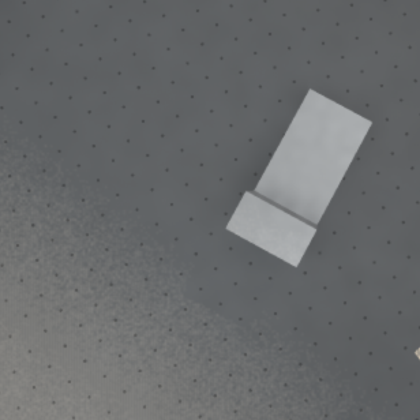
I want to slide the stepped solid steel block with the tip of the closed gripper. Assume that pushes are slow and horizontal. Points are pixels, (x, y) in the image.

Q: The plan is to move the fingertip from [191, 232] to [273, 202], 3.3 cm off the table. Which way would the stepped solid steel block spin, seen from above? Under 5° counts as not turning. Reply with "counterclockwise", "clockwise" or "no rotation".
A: counterclockwise
